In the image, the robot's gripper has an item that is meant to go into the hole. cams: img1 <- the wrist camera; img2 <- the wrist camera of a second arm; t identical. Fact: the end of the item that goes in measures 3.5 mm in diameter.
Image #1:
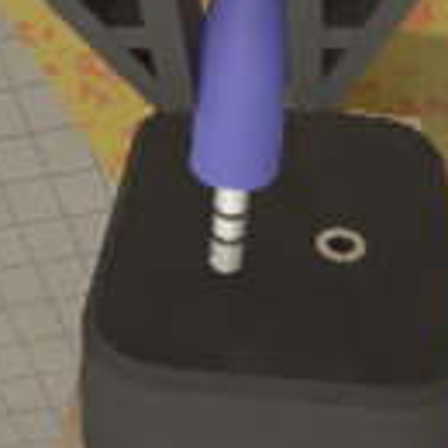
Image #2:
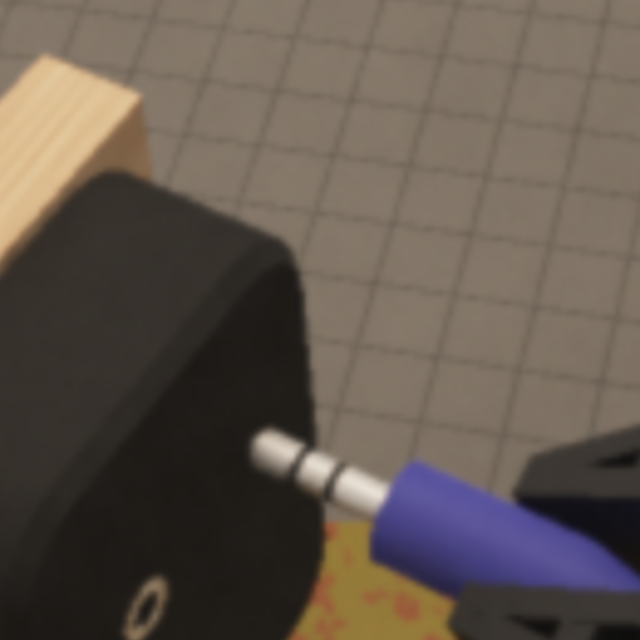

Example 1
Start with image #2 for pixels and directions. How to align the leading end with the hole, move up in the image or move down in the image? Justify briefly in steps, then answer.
Leading end at (256,446), hole at (145,610)
Gap along the axis ≈ 3.5 mm
Pushed straight in, it lands at (222,430)
Its miss has a component of 195.7 px up in the image
Scale that way ≈ 11.57 px/mm
Offset = 195.7 / 11.57 = 16.9 mm
So: Down
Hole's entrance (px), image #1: (340,244)
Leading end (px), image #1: (225,265)
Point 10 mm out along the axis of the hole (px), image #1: (351,179)
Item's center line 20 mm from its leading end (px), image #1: (239,118)
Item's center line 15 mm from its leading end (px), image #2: (407,516)
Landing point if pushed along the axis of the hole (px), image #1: (223,288)
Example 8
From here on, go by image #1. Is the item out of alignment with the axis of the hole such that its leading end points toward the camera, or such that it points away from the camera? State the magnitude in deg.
0 degrees
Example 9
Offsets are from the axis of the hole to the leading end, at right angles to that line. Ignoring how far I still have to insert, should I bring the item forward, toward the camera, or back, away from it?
I should bring it back.
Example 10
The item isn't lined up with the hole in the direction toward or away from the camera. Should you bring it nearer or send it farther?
Farther
